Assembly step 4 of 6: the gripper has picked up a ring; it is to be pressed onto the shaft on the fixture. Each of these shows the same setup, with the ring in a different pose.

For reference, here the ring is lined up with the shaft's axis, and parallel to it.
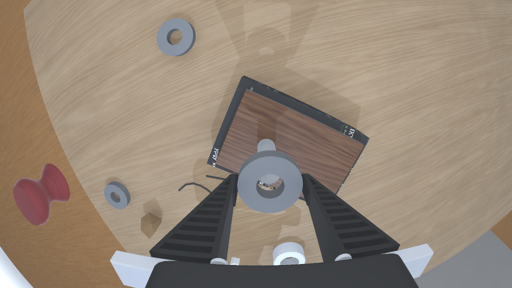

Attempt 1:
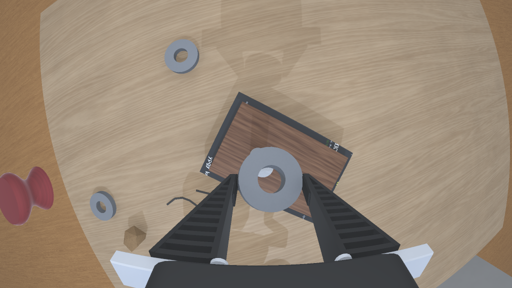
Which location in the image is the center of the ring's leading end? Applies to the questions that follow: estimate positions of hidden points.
x=268, y=180

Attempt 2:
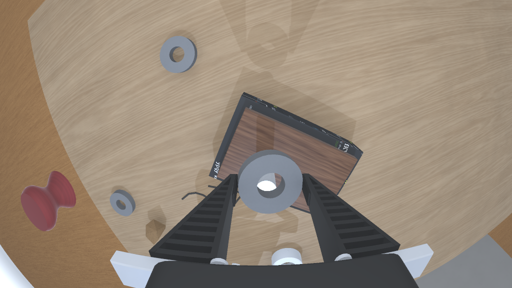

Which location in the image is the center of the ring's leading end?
x=268, y=179

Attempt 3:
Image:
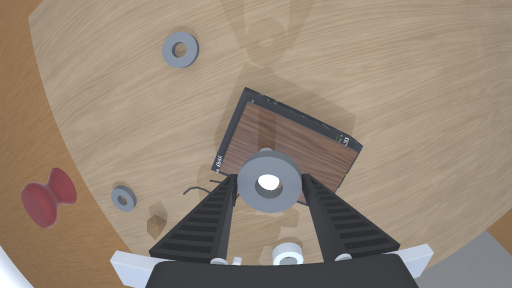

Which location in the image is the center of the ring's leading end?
x=270, y=178

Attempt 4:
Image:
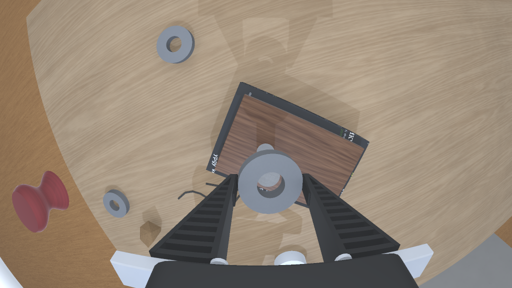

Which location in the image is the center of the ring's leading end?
x=268, y=179

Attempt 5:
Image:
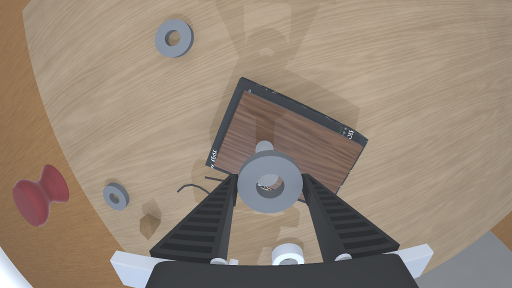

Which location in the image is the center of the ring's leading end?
x=269, y=178

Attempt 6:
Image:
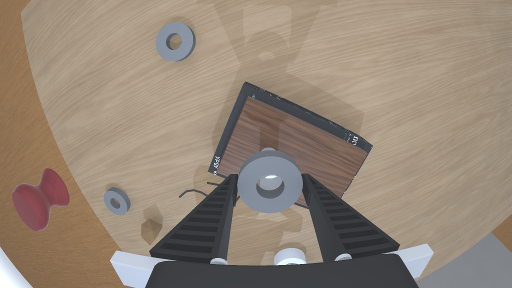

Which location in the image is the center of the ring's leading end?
x=269, y=178
